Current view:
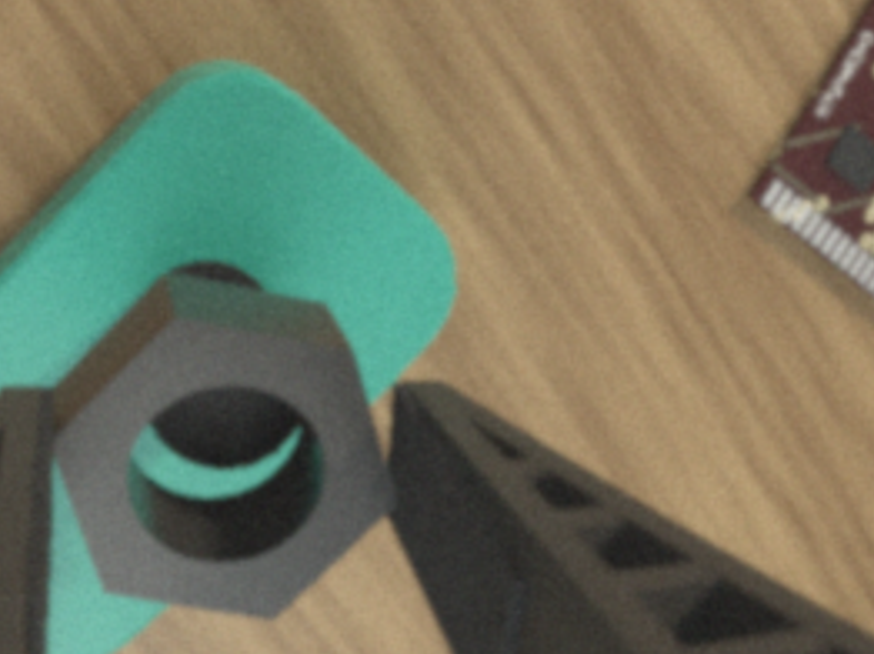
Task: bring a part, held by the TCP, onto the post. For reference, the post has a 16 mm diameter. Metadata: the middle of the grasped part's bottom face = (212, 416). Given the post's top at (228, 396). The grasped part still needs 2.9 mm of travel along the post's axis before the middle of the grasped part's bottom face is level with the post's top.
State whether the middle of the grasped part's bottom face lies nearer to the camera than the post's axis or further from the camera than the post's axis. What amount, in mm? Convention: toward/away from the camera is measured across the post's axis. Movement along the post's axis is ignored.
0.5 mm further
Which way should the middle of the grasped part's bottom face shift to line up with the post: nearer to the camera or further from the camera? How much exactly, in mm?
0.5 mm nearer
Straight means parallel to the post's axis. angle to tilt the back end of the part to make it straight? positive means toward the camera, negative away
+3°
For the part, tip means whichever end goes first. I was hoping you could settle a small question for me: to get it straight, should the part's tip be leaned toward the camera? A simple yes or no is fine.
No
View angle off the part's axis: 22°
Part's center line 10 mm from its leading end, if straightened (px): (222, 454)
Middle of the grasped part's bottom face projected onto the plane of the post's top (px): (209, 406)
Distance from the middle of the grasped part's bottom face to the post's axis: 2.0 mm
